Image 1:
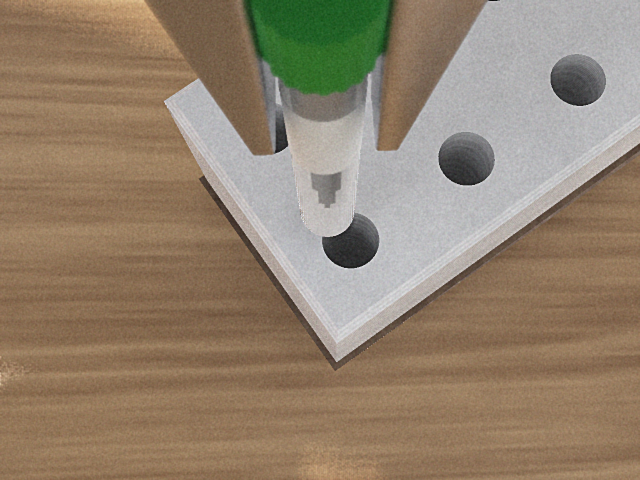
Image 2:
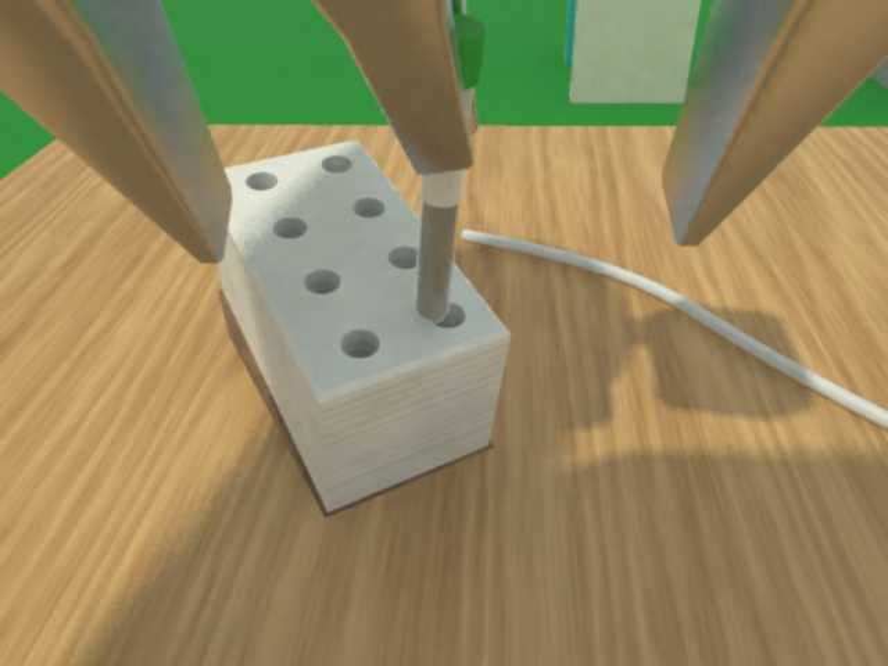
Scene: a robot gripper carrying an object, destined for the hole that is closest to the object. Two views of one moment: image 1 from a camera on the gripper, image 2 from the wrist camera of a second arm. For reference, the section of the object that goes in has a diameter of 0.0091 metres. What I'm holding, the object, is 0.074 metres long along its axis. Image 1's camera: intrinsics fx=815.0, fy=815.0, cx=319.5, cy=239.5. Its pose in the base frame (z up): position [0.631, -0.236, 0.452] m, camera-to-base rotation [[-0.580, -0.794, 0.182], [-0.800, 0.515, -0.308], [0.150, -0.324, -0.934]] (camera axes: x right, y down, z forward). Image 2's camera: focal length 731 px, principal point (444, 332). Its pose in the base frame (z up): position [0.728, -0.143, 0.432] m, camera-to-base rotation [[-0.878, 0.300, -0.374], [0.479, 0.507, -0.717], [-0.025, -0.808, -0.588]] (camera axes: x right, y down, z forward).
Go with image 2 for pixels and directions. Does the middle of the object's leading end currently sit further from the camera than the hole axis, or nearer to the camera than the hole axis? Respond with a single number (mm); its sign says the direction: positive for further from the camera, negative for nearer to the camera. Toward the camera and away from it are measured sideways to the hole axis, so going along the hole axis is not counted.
-3.7
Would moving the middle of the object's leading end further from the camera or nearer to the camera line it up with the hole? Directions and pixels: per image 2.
further
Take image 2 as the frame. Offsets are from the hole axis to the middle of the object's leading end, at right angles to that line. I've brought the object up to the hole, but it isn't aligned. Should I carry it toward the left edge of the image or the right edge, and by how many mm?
The right edge, 4.3 mm
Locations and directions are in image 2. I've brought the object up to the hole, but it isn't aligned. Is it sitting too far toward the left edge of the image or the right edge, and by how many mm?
The left edge, 4.3 mm
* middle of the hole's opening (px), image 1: (350, 240)
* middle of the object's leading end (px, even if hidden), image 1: (327, 211)
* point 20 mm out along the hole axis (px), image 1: (352, 211)
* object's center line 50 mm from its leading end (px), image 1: (323, 98)
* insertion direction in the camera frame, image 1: [0.02, 0.21, 0.98]
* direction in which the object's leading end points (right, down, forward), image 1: [0.02, 0.21, 0.98]
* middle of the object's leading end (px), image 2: (430, 312)
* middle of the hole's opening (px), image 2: (447, 314)
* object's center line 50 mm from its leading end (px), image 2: (445, 142)
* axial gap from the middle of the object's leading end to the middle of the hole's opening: 3.9 mm
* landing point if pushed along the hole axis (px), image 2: (429, 323)
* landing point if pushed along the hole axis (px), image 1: (327, 217)
